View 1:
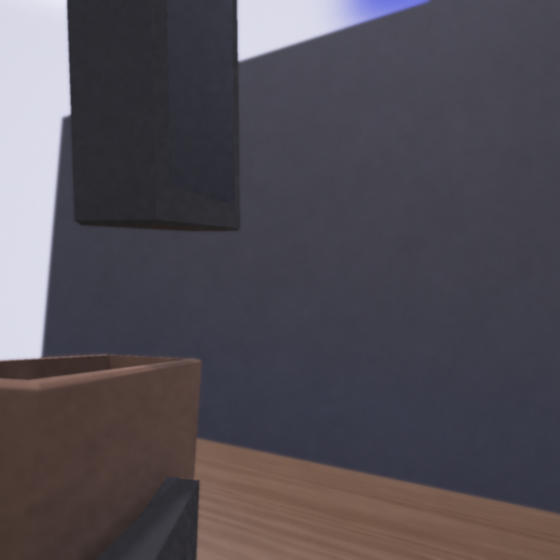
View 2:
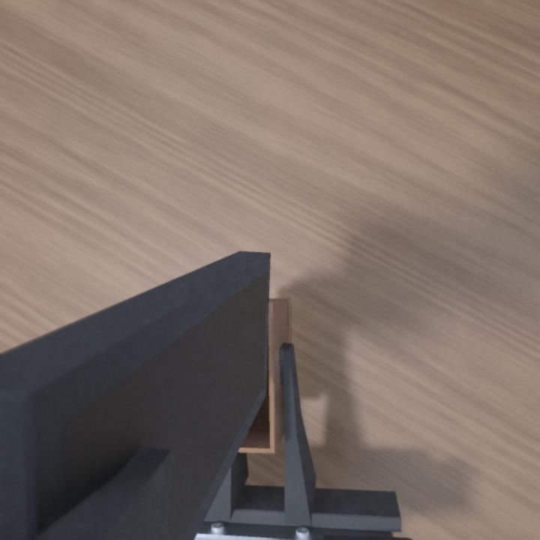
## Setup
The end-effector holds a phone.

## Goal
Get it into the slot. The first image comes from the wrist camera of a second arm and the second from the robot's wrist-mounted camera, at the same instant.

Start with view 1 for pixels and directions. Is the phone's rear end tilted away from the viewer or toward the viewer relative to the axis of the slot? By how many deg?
10 degrees toward

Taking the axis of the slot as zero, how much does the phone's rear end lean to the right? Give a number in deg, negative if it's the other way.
-6

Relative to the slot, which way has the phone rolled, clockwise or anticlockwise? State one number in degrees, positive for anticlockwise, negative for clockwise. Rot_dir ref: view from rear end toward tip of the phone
-5

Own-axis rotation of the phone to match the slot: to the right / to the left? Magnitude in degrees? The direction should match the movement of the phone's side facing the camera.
5 degrees right

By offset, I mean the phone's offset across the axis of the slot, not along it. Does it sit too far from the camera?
Yes.
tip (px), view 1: (180, 229)
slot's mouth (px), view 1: (85, 362)
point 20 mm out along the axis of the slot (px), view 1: (99, 201)
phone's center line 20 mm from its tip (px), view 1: (177, 105)
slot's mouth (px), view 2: (250, 376)
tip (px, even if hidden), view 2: (253, 324)
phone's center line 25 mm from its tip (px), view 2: (234, 345)
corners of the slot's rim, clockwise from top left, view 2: (231, 306), (268, 306), (270, 448), (232, 447)
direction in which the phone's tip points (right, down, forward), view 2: [0.19, -0.14, 0.97]
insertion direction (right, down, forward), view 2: [0.16, 0.06, 0.99]
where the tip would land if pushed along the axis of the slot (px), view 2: (263, 321)
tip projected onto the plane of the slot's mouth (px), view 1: (170, 359)

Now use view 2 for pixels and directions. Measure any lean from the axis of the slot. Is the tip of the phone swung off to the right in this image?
Yes.

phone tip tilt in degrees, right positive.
2

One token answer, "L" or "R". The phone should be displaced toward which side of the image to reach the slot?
L

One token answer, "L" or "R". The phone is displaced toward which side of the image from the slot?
R
